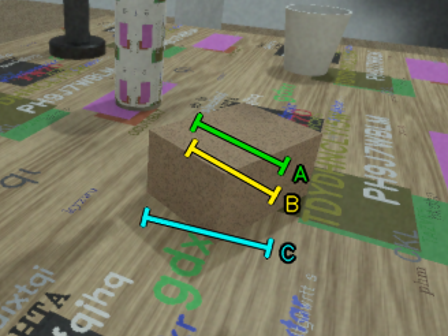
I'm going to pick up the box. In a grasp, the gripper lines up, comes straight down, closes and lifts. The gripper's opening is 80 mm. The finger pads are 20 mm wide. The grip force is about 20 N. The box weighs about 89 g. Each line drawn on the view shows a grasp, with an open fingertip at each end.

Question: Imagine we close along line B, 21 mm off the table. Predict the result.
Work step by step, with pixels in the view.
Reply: Open fingertips: (191, 148) and (274, 195)
Way in: clear.
The fingers overlap it by 30 mm from their tips.
Width at the pads: 70 mm
Once gripped, the pads press on it head-on.
Weight: about 89 g
Center of mass: (231, 163), 2 mm horizontally from the middle of where it's gripped
The pads can hold that.
Answer: It's held firmly, and lifts cleanly.
